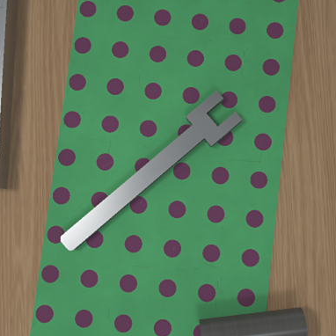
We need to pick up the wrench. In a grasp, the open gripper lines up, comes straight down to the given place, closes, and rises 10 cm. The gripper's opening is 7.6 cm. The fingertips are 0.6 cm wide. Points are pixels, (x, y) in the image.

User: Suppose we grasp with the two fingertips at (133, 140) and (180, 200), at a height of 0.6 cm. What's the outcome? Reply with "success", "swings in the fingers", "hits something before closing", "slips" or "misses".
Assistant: success
